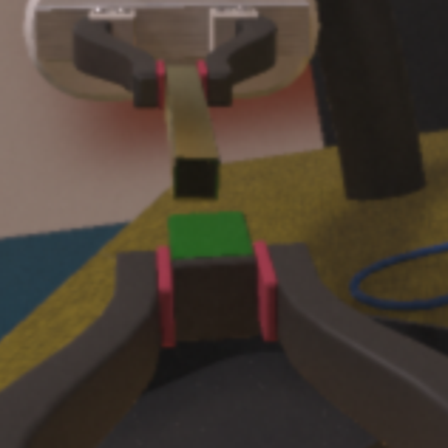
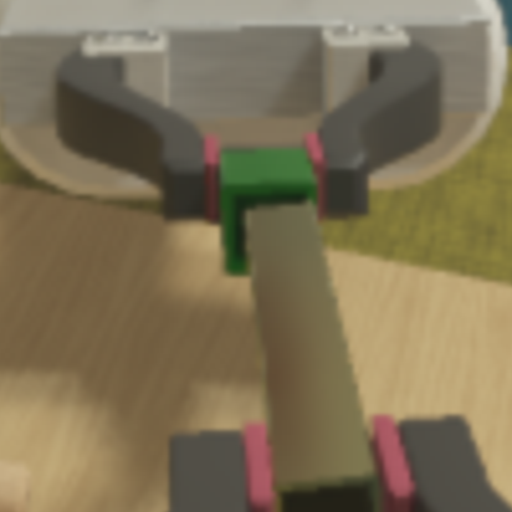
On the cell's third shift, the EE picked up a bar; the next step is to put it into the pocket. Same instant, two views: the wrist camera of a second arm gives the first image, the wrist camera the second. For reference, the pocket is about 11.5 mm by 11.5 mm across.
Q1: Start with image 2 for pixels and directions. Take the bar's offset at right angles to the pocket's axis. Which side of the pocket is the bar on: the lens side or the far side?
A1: the lens side
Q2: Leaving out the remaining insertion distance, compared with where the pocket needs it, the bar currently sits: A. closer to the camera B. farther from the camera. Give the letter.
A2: A
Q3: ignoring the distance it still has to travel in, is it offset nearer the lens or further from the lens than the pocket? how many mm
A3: nearer the lens, 6 mm
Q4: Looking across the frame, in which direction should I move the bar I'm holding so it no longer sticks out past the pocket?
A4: To the left.
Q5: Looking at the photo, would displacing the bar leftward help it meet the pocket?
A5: Yes
